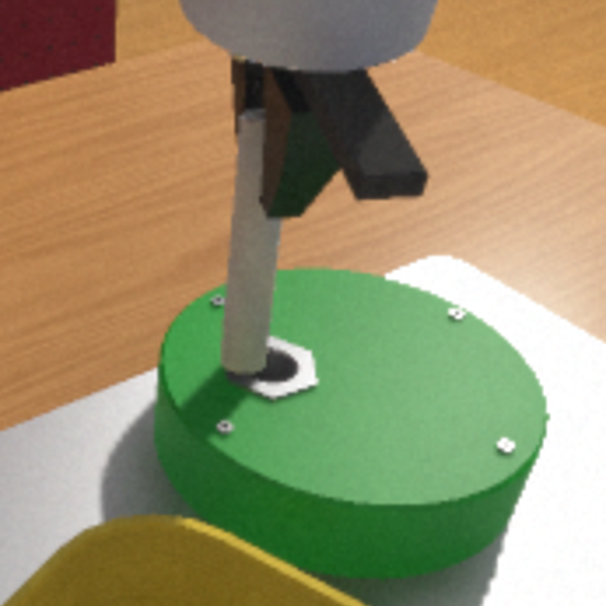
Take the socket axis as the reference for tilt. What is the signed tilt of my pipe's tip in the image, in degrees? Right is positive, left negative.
2.8°
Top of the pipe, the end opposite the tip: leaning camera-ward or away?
Away
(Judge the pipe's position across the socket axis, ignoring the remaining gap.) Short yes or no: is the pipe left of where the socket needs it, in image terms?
Yes
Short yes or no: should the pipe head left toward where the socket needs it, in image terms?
No
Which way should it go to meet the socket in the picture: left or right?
Right
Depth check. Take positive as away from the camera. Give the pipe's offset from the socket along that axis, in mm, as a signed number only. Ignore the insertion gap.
-3
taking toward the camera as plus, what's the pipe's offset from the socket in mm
+3 mm
